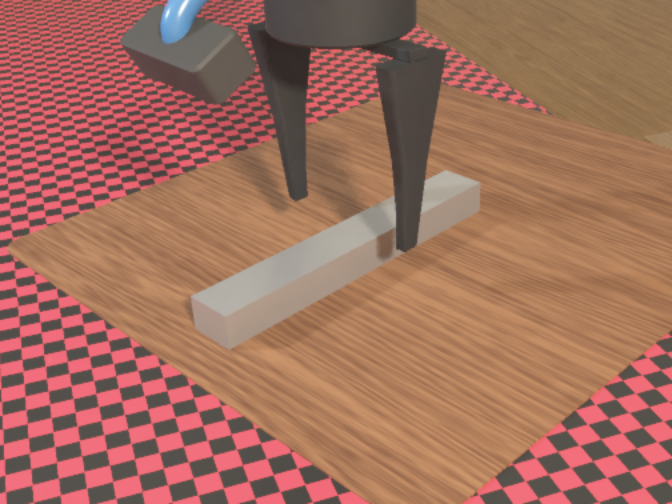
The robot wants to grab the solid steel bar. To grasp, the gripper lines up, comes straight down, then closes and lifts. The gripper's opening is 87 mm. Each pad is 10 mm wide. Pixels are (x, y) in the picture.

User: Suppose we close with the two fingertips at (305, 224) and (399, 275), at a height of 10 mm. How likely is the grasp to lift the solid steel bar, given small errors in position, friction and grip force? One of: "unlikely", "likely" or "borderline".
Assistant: likely
